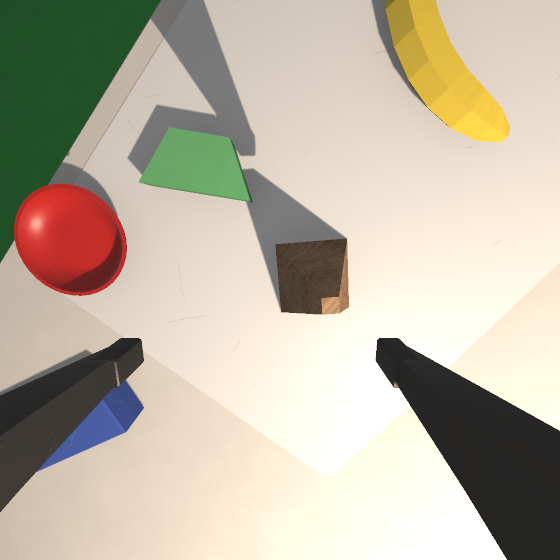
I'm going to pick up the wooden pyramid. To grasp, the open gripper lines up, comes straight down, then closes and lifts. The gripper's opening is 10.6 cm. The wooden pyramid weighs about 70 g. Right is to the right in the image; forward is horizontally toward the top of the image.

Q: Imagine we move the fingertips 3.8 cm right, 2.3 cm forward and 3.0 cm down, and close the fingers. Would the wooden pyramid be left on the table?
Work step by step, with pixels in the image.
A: Open fingertips: [235, 286] and [429, 285]
Their height above the table: 8.2 cm
Way in: clear.
Between the pads: nothing. They close 0.5 cm short of it.
Answer: Yes.
